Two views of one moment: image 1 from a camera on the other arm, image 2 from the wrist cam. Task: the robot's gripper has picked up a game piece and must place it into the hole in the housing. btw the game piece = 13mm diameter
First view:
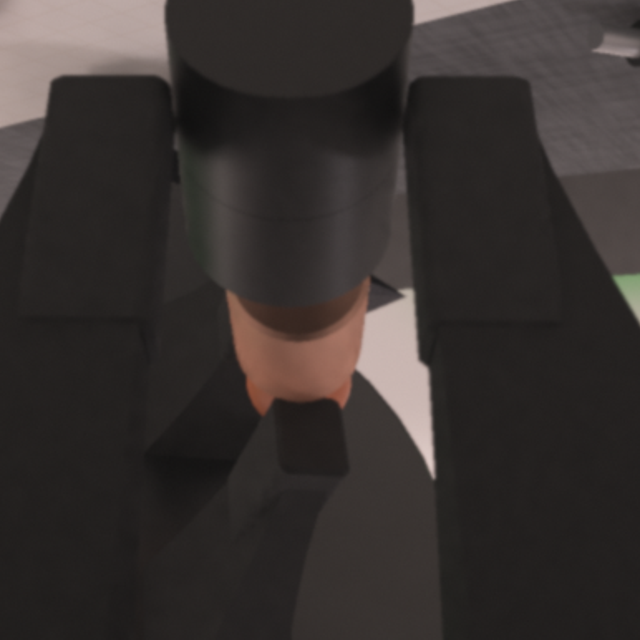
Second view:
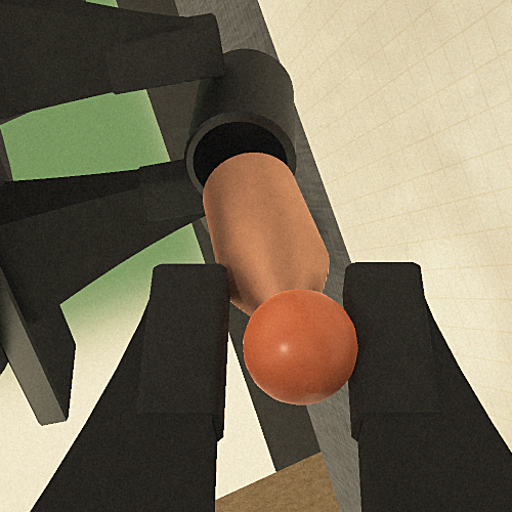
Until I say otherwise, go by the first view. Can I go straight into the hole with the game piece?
No. Tilt the game piece's tail end 12° closer to the camera, pivoting on its leading end. Shift the game piece 0.8 mm left and 1.8 mm closer to the camera. Then guide it straight in.
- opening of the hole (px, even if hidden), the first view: (288, 221)
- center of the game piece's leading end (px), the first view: (297, 269)
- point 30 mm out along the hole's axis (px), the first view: (288, 400)
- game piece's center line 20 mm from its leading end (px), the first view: (298, 344)
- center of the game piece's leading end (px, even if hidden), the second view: (249, 193)
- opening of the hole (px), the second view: (240, 164)
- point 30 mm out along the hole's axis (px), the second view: (228, 297)
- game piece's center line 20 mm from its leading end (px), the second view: (278, 281)
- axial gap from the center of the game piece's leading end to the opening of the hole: 9.5 mm
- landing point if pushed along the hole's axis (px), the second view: (251, 158)
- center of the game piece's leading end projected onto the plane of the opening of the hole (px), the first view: (297, 203)
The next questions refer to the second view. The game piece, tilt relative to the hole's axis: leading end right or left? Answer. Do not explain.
left
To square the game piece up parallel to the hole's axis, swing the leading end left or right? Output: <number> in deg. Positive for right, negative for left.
11
